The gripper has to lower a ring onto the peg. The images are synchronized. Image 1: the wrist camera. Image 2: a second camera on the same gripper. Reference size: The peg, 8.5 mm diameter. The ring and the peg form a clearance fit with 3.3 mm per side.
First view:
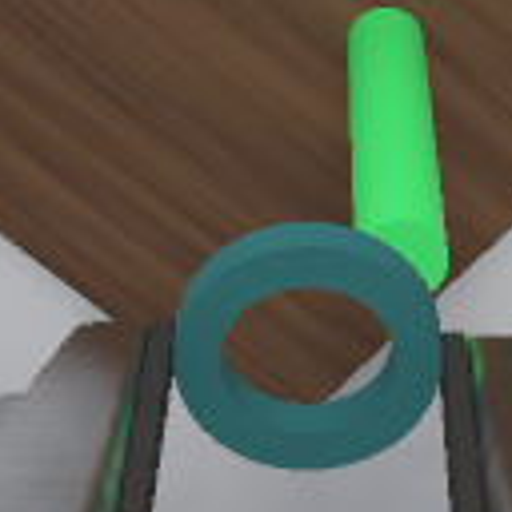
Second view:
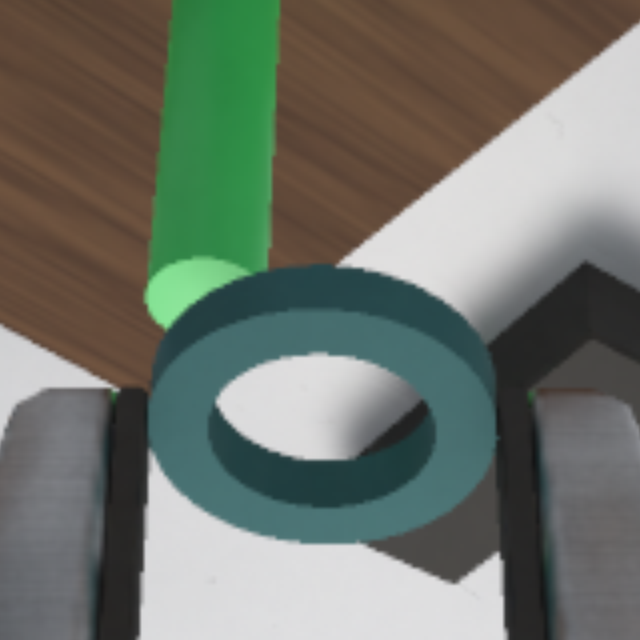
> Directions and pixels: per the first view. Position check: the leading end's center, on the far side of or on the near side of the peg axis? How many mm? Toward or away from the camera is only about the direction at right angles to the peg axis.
Far side, 1.5 mm
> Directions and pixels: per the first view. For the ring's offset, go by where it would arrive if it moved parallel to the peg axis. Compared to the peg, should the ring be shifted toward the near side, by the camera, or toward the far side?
Toward the near side, 1.5 mm.
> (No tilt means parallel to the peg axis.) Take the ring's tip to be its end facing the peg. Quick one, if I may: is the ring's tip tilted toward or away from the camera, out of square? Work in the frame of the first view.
Toward
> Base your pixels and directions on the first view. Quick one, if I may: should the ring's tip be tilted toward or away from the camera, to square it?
Away
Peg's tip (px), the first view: (401, 261)
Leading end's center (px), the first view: (307, 333)
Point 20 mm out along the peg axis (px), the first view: (410, 380)
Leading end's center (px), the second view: (323, 386)
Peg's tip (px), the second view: (206, 300)
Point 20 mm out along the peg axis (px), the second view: (191, 525)
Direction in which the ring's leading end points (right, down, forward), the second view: [0.02, -0.76, 0.65]
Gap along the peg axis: 9.7 mm
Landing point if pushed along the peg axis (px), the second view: (325, 282)
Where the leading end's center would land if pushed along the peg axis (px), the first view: (308, 278)
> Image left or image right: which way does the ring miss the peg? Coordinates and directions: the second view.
Image right
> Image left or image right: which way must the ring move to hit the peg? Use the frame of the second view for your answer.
Image left
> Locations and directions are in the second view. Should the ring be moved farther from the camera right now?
Yes
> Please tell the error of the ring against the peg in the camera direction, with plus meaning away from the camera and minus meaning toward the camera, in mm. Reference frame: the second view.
-2.4 mm
